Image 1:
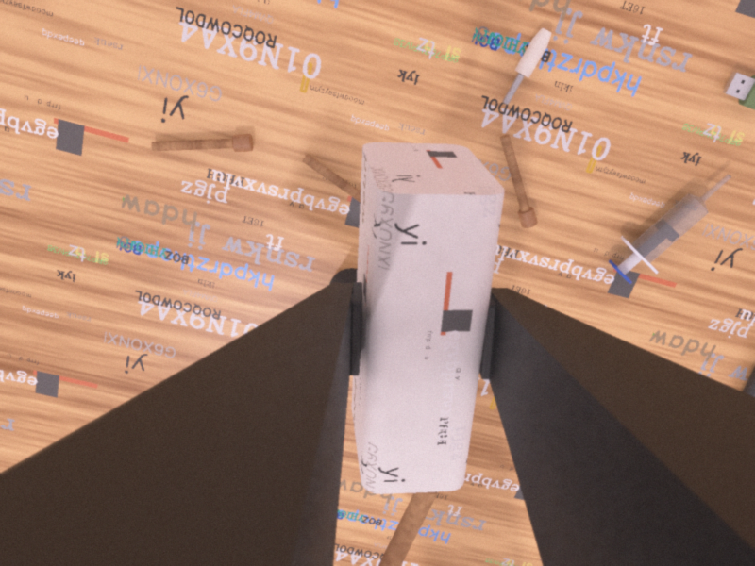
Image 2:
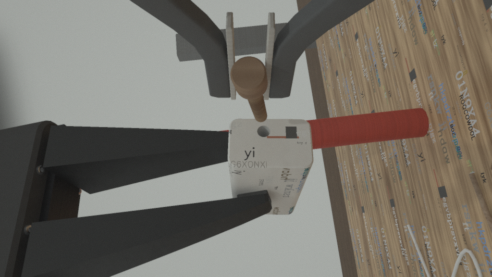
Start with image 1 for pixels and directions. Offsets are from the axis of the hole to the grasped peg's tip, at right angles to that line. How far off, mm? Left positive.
-1.7 mm
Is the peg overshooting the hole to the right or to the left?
right
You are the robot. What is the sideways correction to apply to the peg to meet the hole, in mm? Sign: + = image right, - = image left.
-1.7 mm
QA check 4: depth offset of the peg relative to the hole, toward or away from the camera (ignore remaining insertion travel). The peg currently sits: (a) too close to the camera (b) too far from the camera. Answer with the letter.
a
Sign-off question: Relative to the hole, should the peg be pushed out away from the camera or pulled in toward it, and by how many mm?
Out away from the camera, 1.3 mm
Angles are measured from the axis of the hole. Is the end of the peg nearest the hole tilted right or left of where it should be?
right
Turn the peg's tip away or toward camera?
toward
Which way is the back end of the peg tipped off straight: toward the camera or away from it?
The back end is tipped toward the camera.
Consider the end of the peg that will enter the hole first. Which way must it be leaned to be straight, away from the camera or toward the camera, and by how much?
Toward the camera, 11°
